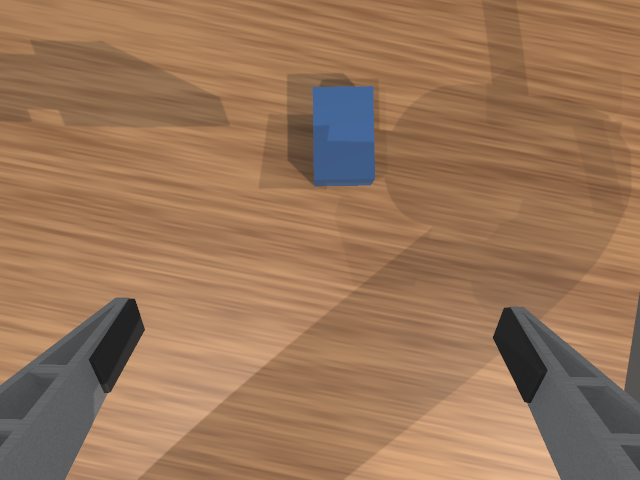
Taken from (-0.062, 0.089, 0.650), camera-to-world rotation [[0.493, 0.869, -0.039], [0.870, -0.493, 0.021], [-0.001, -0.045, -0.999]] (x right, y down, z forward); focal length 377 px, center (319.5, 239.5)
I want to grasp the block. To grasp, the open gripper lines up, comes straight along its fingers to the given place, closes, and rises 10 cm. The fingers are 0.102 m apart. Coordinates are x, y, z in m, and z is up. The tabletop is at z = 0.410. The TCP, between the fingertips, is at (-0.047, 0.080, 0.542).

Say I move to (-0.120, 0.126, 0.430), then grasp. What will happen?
It's held firmly, and lifts cleanly.
